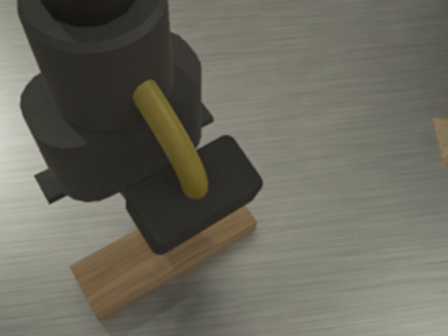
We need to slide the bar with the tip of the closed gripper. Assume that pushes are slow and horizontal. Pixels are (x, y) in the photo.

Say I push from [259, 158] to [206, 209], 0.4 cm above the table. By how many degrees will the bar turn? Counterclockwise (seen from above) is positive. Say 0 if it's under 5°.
0
